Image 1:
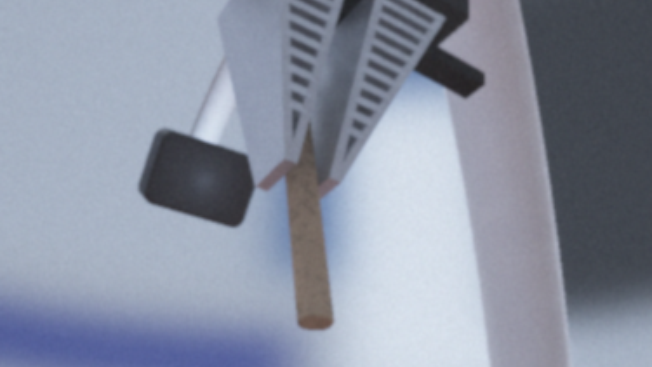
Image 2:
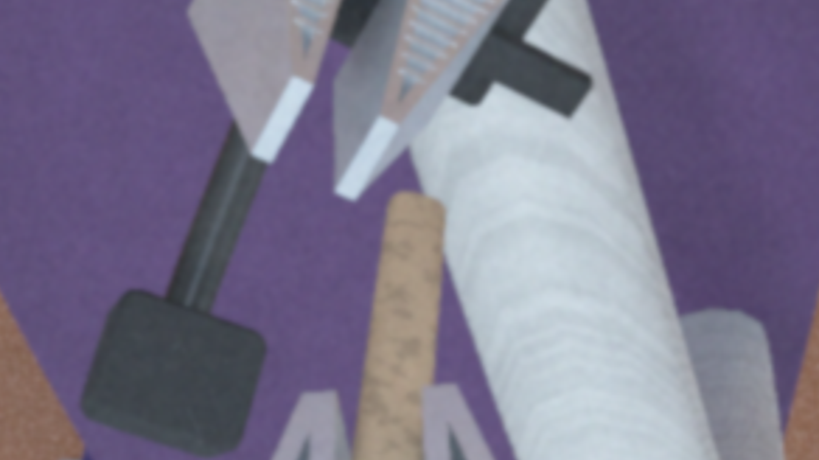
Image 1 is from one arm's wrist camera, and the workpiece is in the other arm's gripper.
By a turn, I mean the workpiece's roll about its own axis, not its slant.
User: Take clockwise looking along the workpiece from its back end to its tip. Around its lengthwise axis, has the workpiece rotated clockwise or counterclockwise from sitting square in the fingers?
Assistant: Clockwise

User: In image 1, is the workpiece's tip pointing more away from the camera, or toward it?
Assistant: Toward

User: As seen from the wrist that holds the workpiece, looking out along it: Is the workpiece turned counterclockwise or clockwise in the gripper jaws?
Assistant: Clockwise

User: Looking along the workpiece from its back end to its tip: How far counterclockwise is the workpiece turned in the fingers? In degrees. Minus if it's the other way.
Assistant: -17

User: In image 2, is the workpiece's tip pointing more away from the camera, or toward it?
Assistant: Away

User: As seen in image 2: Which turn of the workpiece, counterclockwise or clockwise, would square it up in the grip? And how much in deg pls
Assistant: 17° counterclockwise
